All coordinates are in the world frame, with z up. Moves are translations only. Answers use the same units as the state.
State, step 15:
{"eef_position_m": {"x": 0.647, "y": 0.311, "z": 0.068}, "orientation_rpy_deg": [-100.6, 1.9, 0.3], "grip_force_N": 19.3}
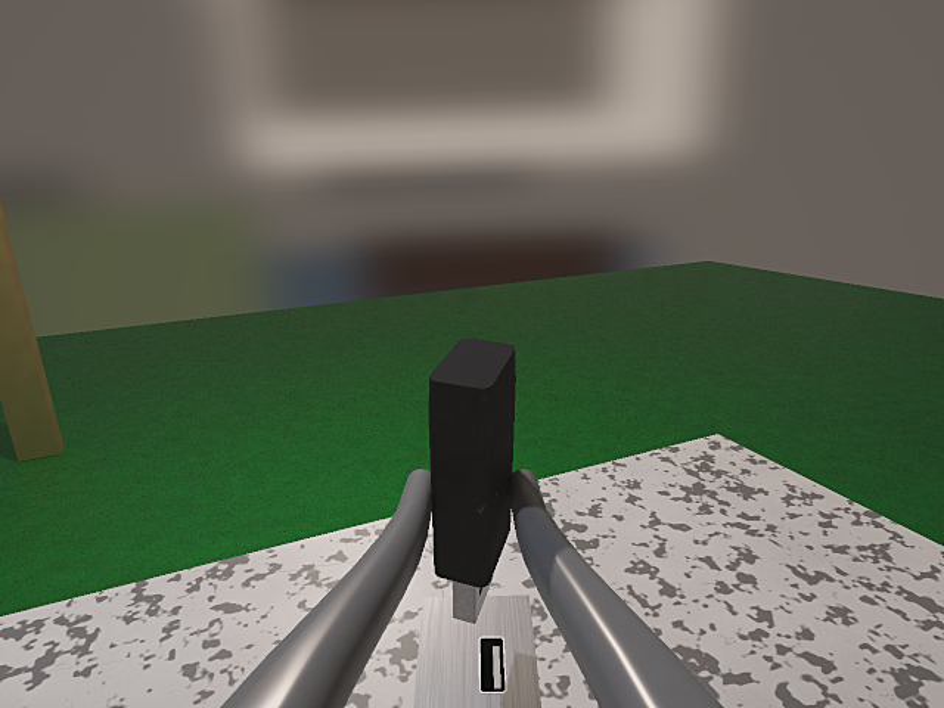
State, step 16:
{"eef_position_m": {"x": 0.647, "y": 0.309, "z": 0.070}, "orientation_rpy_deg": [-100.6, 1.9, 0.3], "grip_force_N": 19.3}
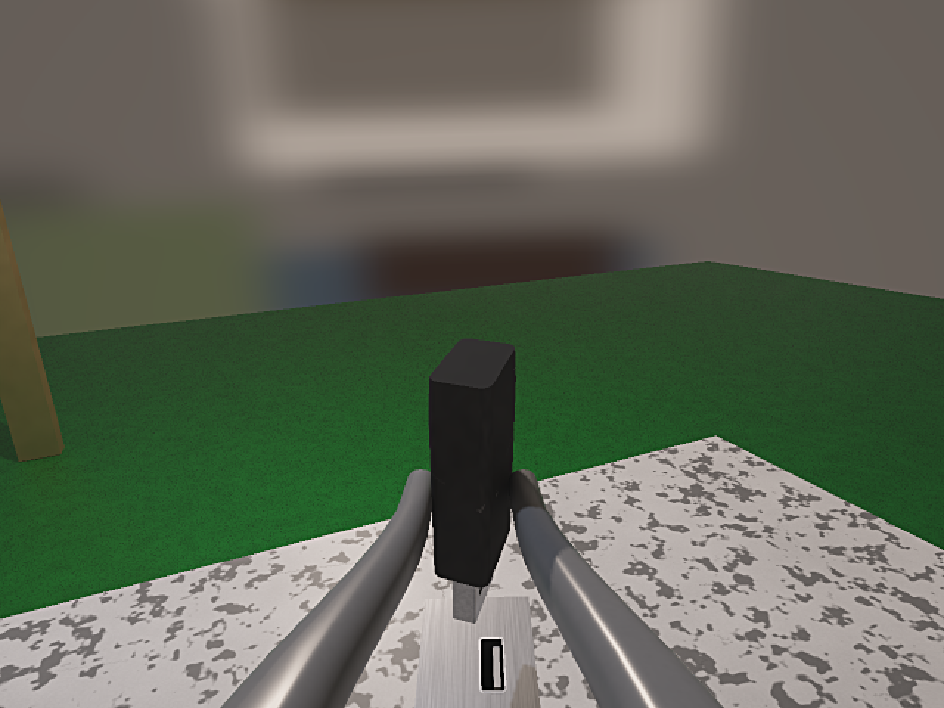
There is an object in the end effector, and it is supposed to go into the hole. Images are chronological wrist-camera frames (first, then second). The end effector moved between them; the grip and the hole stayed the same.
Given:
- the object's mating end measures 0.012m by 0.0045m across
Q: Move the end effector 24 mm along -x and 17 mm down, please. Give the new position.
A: {"x": 0.623, "y": 0.309, "z": 0.053}

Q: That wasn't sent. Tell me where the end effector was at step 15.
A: {"x": 0.647, "y": 0.311, "z": 0.068}
